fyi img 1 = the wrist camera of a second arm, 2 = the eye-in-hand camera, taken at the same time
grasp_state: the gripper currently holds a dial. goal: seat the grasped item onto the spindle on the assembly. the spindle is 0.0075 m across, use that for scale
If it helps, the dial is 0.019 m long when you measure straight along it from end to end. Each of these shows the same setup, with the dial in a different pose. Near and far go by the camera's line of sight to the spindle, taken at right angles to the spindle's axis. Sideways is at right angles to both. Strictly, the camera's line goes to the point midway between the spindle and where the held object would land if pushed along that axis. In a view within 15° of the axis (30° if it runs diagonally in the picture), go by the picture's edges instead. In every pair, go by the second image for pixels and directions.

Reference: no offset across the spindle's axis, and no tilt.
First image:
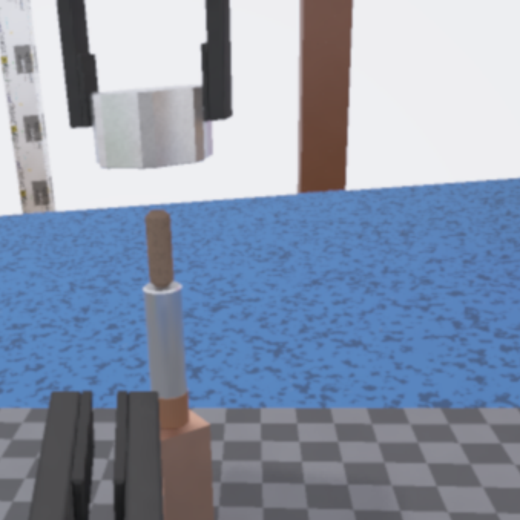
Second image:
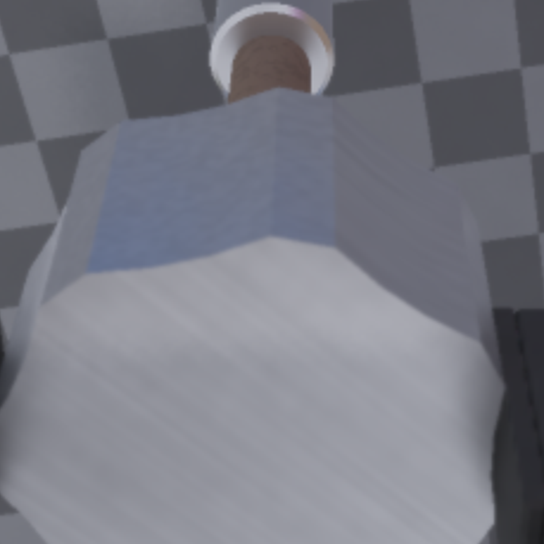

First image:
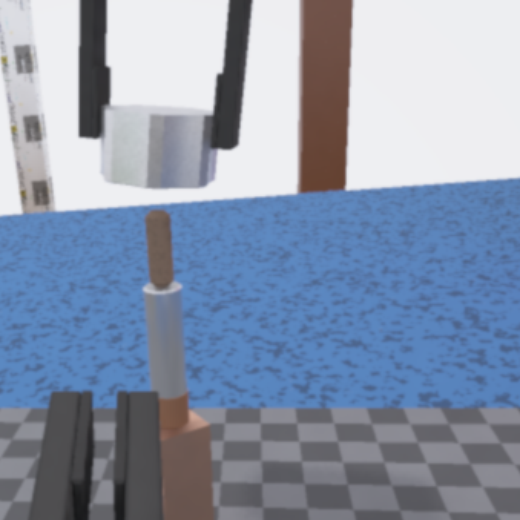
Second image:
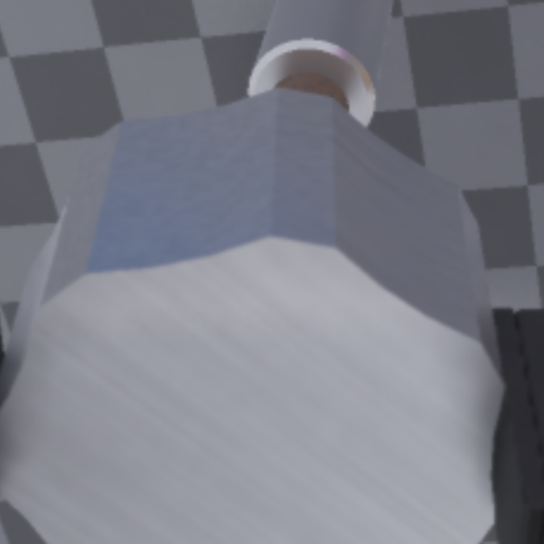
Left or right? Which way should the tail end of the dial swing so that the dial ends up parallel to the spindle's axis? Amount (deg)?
Left, 6.4°

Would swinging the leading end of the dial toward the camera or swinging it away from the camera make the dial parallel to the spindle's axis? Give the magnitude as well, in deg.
Toward, 2.7°

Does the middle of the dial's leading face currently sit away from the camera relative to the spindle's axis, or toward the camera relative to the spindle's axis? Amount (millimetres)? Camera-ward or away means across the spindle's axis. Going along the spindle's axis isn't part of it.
Toward, 1.6 mm

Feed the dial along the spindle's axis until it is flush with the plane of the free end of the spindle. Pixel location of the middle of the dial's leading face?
(275, 222)

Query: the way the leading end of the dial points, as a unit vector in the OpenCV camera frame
[0.00, -0.54, 0.84]

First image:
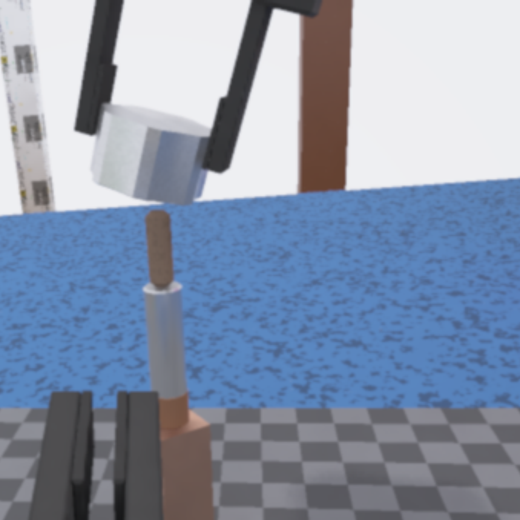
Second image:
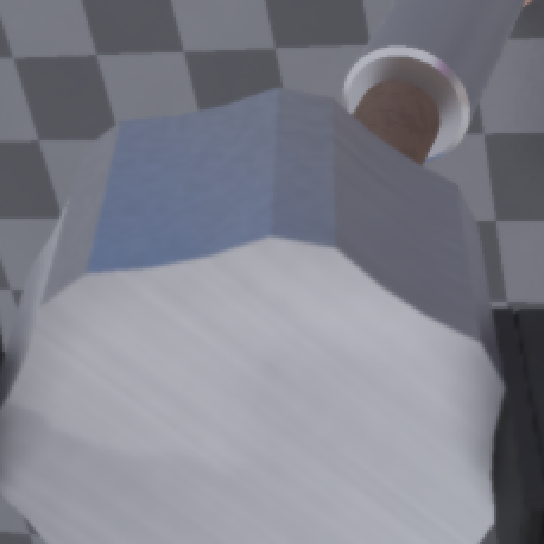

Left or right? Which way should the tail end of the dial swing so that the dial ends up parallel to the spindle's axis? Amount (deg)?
Left, 15.4°

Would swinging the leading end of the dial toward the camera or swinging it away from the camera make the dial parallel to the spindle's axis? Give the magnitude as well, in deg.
Toward, 8.0°

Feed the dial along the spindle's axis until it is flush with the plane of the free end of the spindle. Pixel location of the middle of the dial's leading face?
(288, 236)

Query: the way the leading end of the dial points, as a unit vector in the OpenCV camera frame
[0.00, -0.54, 0.84]

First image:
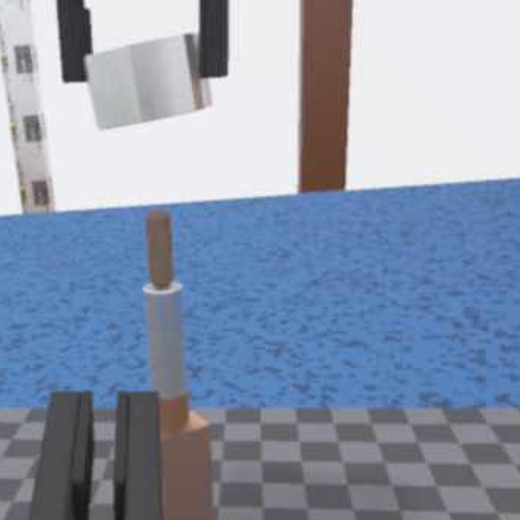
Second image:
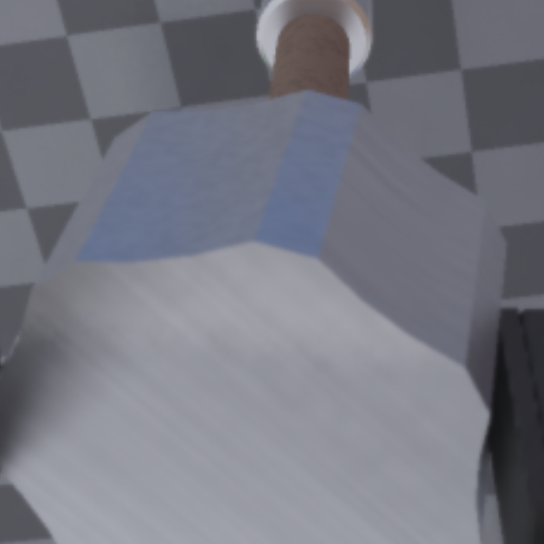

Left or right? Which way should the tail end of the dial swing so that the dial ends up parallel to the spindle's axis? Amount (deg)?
Right, 6.9°

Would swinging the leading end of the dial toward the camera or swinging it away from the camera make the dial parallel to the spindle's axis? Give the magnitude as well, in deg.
Away, 1.1°

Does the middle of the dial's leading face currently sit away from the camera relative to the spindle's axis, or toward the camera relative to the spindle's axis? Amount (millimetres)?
Toward, 3.1 mm

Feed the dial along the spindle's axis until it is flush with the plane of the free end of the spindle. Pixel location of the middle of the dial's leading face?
(301, 121)

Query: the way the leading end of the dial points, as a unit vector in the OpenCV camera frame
[0.16, -0.55, 0.82]

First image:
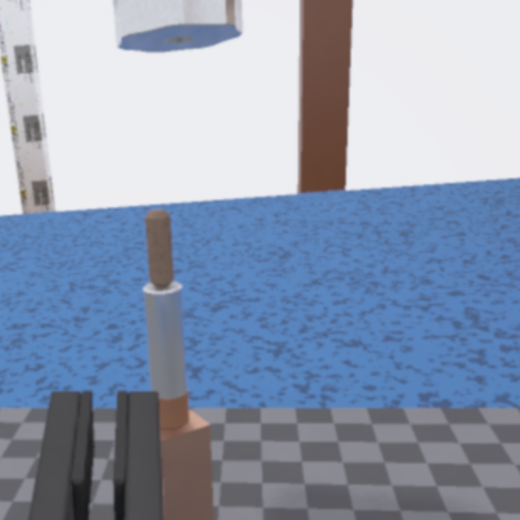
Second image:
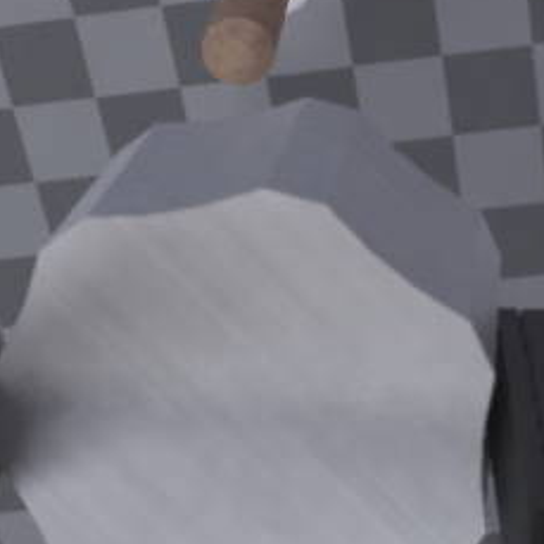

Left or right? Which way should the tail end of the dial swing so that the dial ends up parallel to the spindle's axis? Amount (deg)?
Right, 5.1°

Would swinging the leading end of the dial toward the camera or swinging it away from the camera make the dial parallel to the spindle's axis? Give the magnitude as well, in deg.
Toward, 7.7°

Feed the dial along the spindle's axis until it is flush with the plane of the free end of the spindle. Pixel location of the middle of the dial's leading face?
(326, 63)

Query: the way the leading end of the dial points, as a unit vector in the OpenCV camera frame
[0.13, -0.37, 0.92]
